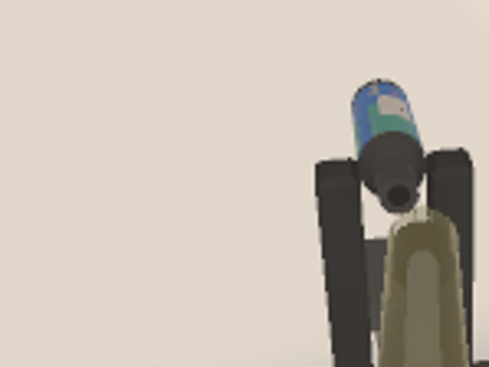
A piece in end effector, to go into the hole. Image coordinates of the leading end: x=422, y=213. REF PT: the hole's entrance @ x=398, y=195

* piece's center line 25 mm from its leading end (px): x=422, y=266
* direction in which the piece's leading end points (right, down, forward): [0.00, -0.27, 0.96]
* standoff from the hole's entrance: 11.2 mm
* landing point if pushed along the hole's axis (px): x=417, y=192
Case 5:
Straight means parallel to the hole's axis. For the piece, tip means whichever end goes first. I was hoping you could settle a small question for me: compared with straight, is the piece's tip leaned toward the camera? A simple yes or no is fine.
No
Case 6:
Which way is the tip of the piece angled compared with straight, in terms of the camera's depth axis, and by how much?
Away from the camera, 3°
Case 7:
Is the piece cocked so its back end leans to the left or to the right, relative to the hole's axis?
left
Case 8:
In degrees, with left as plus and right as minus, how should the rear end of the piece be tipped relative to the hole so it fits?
-6°
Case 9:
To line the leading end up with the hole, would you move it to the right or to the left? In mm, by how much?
left, 4.5 mm
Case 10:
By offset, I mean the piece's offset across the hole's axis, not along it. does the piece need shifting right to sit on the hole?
no
